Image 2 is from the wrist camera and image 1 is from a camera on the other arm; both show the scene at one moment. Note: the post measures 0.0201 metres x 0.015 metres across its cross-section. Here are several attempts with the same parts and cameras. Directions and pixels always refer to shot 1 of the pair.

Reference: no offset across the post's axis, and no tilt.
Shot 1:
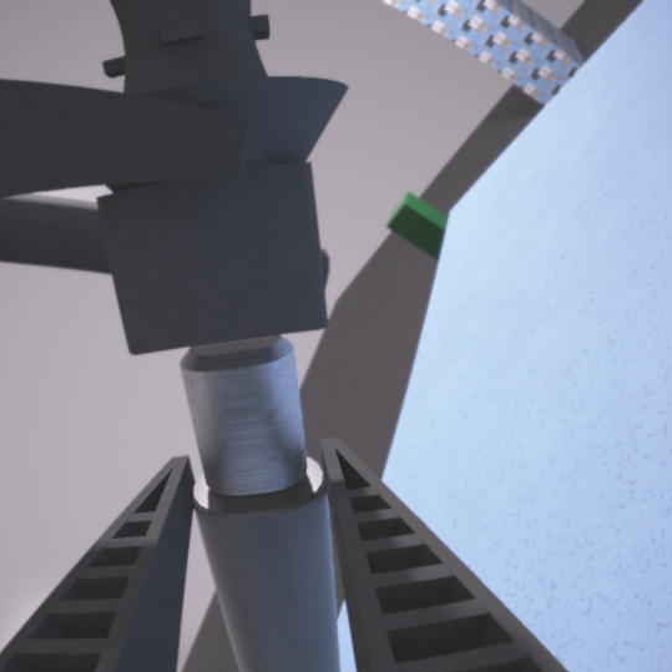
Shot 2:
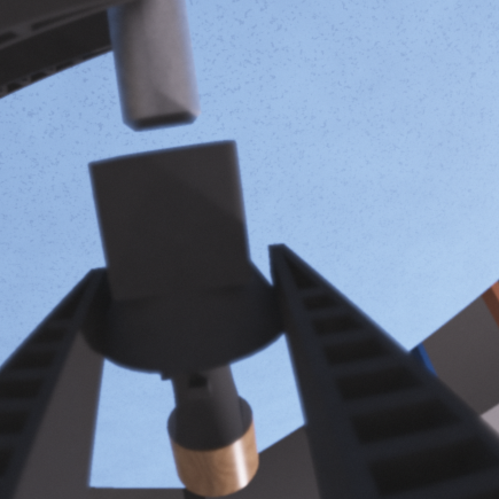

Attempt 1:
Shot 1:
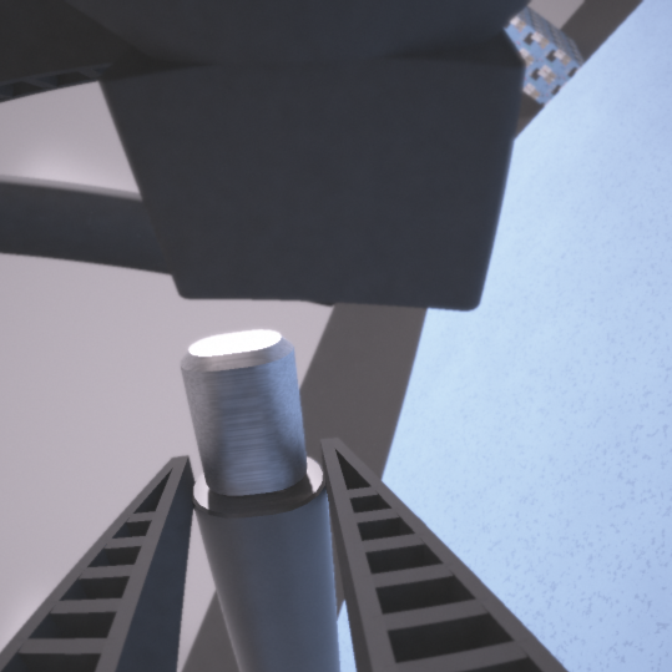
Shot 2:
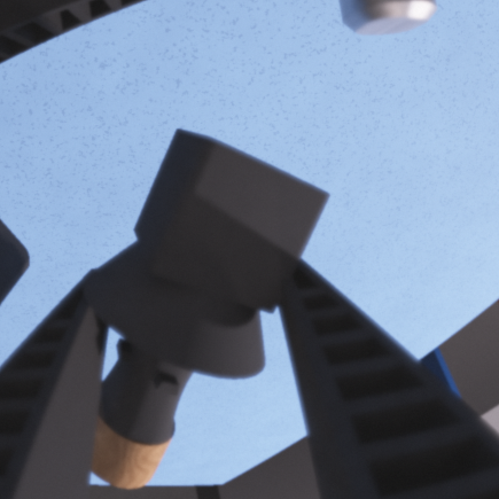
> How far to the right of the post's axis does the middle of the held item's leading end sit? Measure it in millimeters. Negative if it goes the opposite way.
15.5
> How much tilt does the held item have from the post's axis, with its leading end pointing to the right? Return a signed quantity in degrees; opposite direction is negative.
2.5
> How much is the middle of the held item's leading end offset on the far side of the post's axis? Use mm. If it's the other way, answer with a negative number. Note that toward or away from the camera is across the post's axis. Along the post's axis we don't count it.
-26.8
